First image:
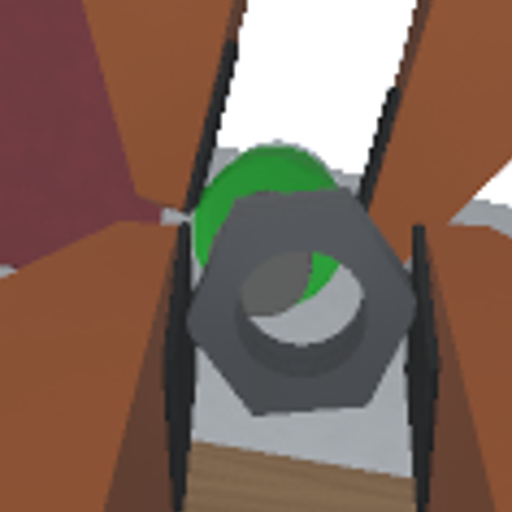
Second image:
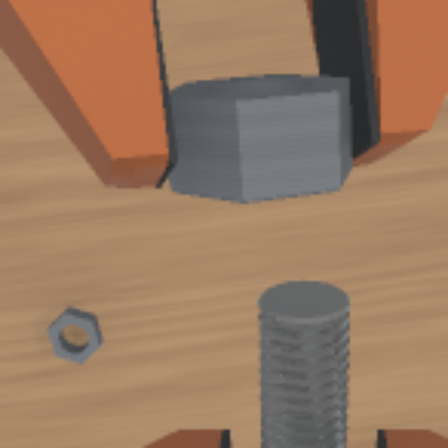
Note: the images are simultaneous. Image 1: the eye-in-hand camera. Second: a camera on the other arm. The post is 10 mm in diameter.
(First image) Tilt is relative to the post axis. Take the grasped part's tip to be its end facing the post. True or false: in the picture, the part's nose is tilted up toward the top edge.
True

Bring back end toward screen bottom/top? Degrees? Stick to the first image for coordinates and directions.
Toward screen top, 8°
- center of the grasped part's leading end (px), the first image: (301, 285)
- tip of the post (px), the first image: (259, 266)
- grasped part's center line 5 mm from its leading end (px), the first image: (301, 302)
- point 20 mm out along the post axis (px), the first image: (249, 299)
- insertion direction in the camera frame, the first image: [0.00, -0.21, 0.98]
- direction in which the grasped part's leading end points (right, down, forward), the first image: [-0.01, -0.33, 0.94]
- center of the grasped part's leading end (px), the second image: (264, 181)
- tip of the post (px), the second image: (304, 298)
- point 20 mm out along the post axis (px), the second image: (304, 97)
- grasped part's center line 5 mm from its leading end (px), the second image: (260, 126)
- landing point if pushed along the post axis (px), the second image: (266, 303)
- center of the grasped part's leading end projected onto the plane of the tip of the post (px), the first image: (302, 265)

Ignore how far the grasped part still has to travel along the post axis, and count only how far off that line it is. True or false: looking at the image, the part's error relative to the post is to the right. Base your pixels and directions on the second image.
False
